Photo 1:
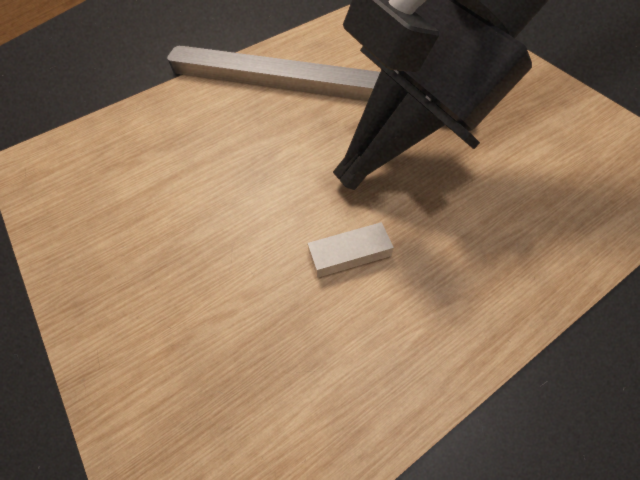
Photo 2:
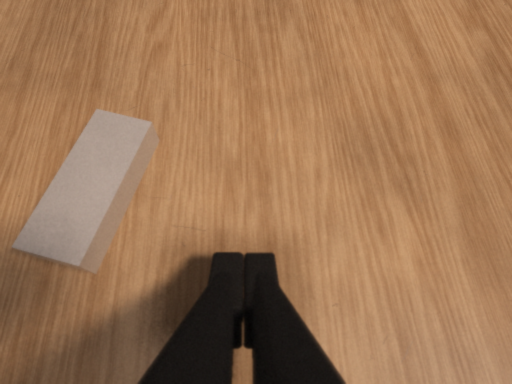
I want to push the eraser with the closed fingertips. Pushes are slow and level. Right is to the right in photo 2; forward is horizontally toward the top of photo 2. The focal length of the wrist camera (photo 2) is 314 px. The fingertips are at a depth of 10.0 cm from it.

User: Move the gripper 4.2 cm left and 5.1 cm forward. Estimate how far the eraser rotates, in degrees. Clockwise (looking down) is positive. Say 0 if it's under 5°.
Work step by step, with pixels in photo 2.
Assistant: The push goes from (243, 270) to (136, 134).
In photo 2, it goes mostly up.
The center of mass is at (96, 186).
The push's line passes right of the center of mass.
Pushing up, right of the center of mass, turns it counterclockwise.
Answer: -26

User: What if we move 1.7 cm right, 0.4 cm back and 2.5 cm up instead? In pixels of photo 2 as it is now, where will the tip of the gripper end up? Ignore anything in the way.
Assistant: (314, 266)
